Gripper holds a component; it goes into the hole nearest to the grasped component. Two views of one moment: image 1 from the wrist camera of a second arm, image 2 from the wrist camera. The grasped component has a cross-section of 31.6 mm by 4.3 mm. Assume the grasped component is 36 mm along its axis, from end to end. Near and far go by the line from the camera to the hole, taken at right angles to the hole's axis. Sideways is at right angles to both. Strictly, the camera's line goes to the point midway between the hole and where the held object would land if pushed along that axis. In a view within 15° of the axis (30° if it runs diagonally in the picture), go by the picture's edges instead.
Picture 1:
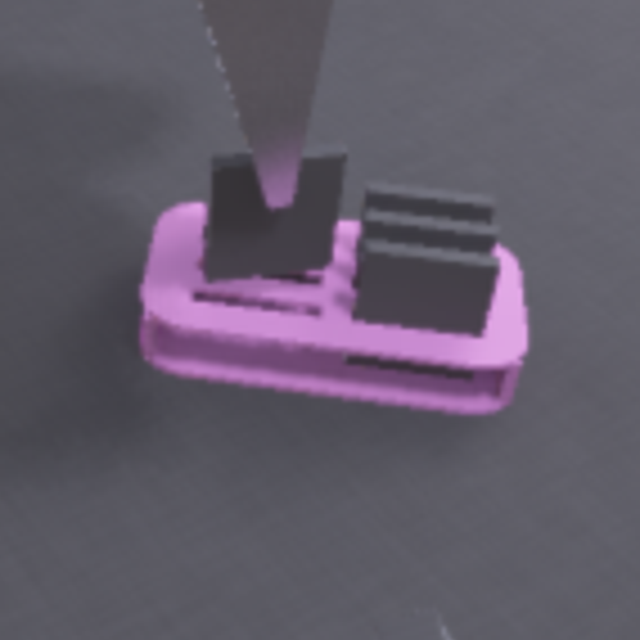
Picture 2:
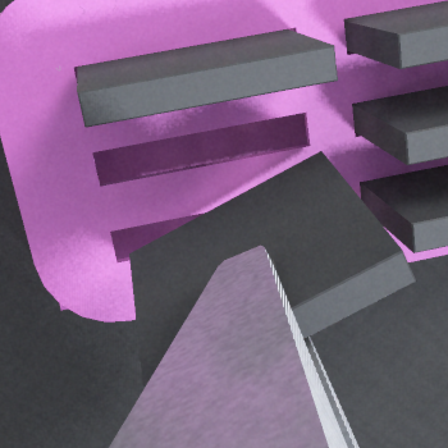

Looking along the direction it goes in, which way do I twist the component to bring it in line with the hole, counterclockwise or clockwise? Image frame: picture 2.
Twist it 19° clockwise.

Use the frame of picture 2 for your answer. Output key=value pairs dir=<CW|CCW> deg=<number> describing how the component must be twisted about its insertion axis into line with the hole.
dir=CW deg=19

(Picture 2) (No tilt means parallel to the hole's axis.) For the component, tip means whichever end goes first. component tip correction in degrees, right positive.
-3

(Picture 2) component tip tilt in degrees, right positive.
3

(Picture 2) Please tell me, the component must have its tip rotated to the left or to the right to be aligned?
To the left.

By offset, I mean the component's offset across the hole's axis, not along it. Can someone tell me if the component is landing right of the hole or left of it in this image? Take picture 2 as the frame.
It's landing right of it.

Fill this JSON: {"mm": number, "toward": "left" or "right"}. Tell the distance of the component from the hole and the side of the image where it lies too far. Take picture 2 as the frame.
{"mm": 2.7, "toward": "right"}

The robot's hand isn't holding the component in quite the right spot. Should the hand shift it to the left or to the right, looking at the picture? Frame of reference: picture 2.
It should shift it to the left.

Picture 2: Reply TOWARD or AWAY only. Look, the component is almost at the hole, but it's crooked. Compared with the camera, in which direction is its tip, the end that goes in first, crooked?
TOWARD

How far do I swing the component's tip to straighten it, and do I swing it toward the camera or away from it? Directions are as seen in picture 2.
4°, away from the camera

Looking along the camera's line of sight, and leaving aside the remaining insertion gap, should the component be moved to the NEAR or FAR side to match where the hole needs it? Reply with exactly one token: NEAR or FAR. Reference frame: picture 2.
FAR

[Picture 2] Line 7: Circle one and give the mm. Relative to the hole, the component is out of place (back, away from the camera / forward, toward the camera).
Forward, toward the camera, 3.1 mm

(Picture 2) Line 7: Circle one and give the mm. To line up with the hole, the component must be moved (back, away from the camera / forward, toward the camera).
Back, away from the camera, 3.1 mm
